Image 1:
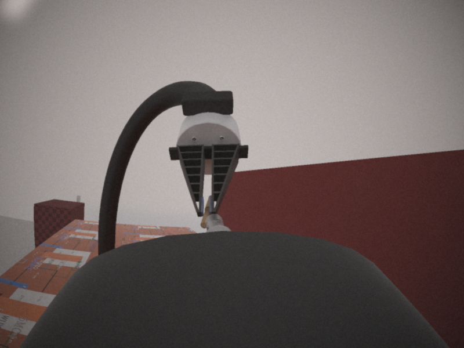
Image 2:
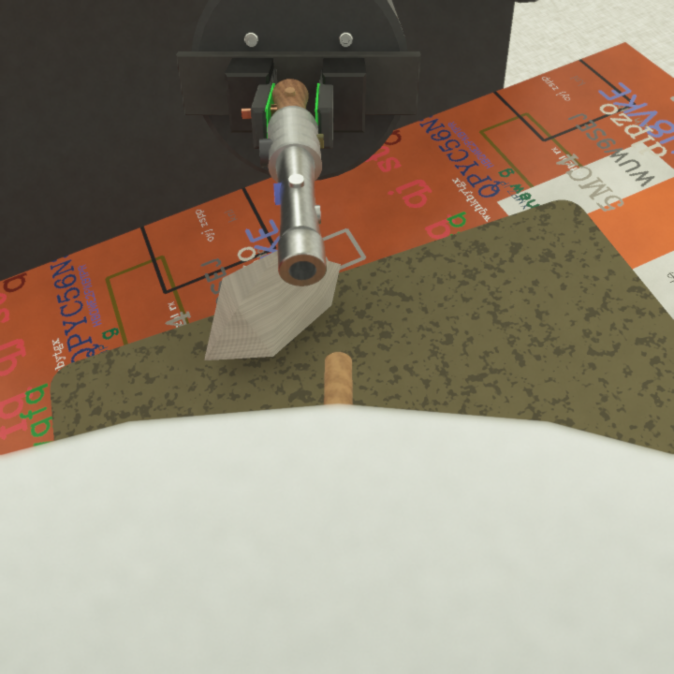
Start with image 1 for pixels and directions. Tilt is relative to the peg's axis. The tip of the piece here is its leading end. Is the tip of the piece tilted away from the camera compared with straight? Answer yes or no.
yes
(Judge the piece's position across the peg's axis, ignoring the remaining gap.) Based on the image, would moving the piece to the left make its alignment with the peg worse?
No
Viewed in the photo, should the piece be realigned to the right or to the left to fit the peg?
Left
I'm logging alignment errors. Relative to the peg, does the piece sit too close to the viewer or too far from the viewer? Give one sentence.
It sits too close to the viewer.
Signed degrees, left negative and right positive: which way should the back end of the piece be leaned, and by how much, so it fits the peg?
-4°
